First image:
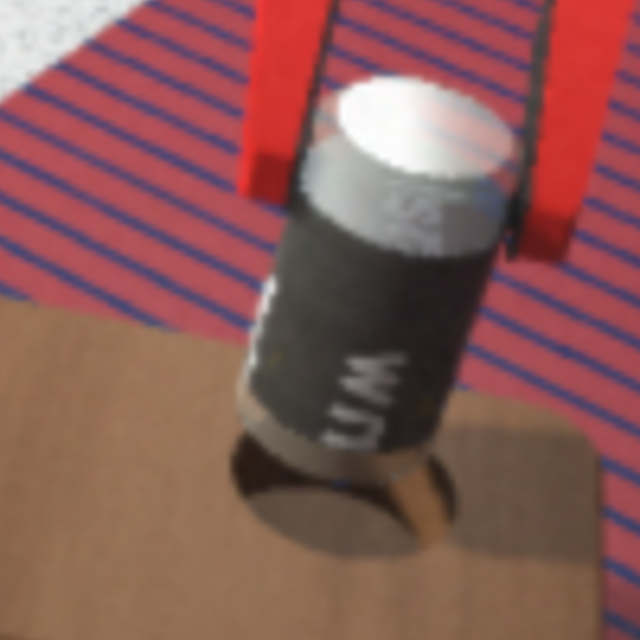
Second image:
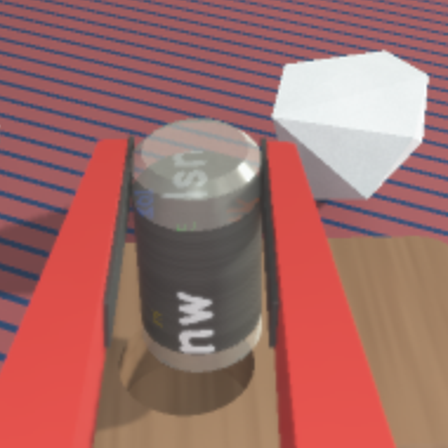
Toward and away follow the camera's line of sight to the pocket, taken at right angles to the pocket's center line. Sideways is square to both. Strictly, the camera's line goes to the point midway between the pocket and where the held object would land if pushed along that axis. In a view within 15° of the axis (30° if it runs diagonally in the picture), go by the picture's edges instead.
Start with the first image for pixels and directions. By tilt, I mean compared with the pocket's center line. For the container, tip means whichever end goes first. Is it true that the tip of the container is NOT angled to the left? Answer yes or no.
no

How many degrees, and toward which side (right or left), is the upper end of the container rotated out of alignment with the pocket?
3° to the right

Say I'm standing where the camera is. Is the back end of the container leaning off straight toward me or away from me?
Away

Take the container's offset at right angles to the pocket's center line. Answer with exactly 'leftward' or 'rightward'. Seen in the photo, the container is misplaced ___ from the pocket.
leftward

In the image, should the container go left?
No

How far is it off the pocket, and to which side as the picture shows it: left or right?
2.7 mm to the left
